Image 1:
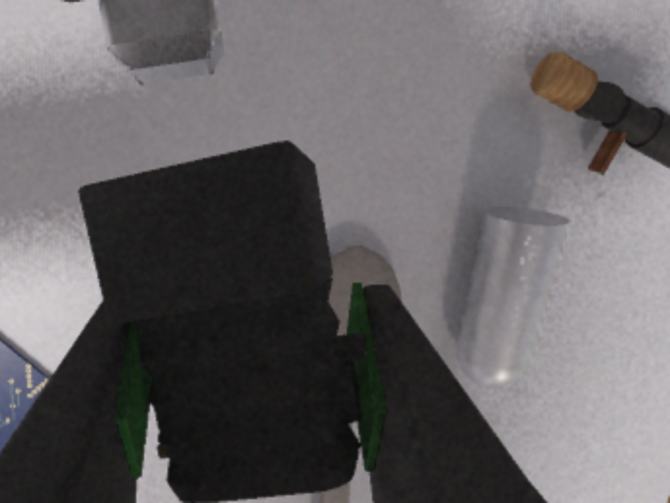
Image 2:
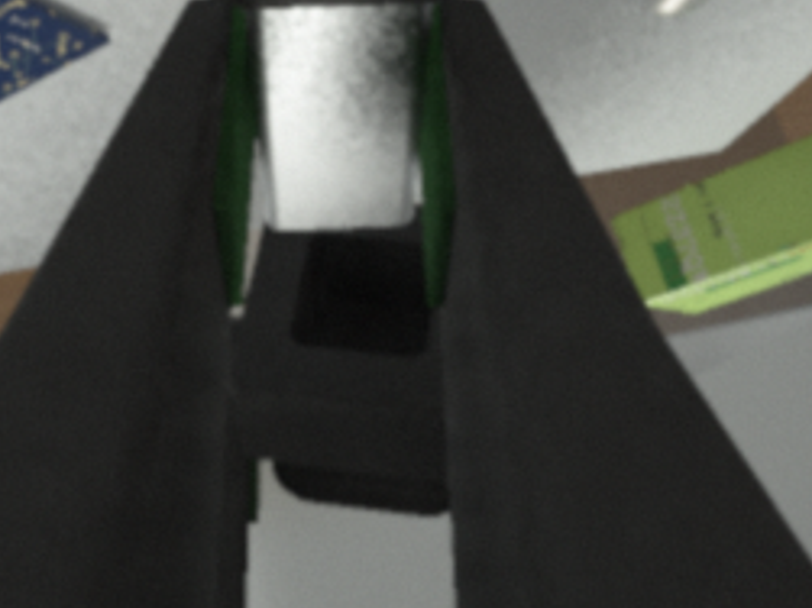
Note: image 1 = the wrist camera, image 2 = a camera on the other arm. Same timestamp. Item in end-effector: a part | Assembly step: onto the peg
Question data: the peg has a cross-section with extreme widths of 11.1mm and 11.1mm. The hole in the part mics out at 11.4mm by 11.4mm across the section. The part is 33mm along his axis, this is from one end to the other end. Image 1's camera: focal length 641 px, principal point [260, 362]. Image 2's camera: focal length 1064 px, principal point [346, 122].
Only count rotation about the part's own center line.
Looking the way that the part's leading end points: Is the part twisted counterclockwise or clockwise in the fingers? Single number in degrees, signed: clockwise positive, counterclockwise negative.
-12
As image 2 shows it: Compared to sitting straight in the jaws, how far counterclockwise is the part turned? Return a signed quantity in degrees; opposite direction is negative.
-12
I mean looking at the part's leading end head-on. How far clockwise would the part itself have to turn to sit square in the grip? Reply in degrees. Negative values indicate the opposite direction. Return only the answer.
-12
